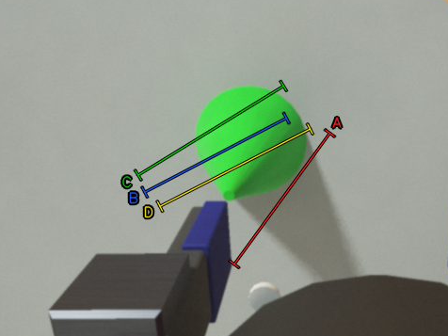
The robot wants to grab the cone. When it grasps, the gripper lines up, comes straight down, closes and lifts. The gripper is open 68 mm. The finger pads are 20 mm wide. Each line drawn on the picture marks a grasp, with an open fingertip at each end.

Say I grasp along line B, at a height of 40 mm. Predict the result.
It's held firmly, and lifts cleanly.
